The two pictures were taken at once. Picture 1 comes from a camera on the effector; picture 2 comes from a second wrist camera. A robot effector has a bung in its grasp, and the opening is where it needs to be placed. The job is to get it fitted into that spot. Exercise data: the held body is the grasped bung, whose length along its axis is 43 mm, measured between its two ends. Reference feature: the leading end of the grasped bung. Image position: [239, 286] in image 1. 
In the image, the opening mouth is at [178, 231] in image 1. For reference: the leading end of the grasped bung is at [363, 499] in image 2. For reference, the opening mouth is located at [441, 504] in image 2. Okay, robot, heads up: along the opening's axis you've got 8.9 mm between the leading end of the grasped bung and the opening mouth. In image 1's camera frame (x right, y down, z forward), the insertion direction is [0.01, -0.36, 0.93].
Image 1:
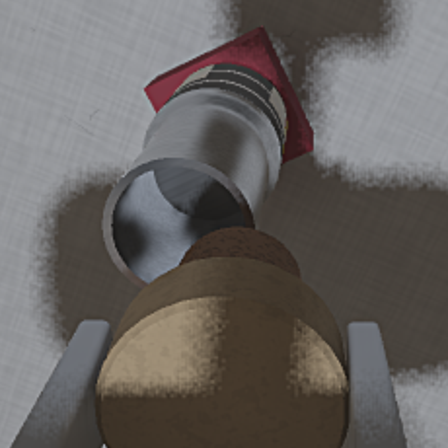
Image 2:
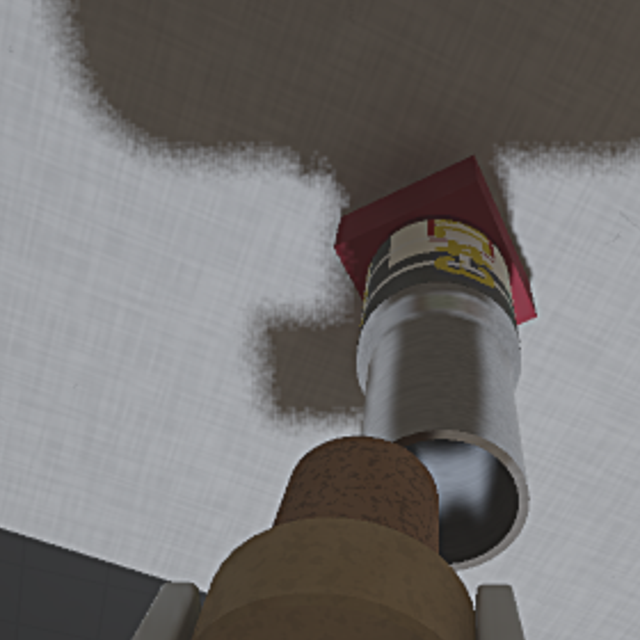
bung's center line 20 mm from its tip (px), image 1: [232, 336]
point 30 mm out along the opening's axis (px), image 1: [148, 297]
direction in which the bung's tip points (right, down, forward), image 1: [-0.03, -0.36, 0.93]
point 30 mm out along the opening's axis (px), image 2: [443, 627]
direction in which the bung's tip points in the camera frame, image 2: [0.04, -0.57, 0.82]
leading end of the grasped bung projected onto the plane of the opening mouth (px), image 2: [366, 468]
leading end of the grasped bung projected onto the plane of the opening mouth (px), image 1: [243, 267]
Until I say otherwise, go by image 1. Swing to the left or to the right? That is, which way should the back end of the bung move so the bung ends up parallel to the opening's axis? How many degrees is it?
left, 2.3°
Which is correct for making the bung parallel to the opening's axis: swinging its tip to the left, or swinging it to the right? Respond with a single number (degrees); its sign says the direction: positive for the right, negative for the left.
2.3
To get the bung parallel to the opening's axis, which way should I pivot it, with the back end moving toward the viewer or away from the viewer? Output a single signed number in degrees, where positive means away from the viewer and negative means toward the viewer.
0.9
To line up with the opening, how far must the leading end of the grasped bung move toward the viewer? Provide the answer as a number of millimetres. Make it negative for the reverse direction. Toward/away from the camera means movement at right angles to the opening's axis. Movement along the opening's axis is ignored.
3.1
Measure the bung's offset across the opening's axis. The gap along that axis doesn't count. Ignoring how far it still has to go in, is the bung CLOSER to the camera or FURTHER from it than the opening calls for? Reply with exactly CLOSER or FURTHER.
FURTHER
